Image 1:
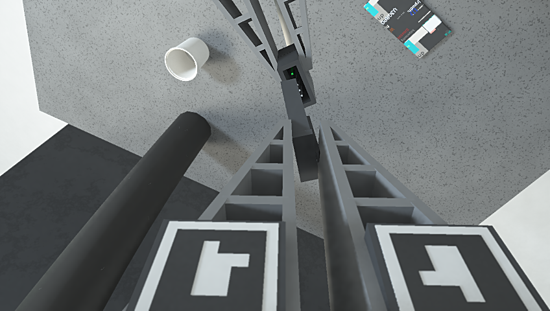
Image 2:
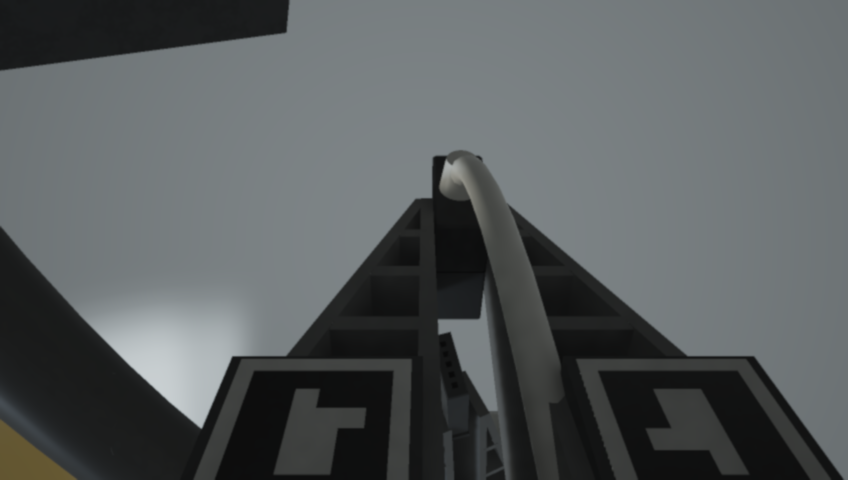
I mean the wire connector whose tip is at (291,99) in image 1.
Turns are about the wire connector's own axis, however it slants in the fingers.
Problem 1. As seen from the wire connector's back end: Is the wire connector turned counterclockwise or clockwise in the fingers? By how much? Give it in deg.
11° counterclockwise
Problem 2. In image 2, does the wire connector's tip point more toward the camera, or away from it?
toward
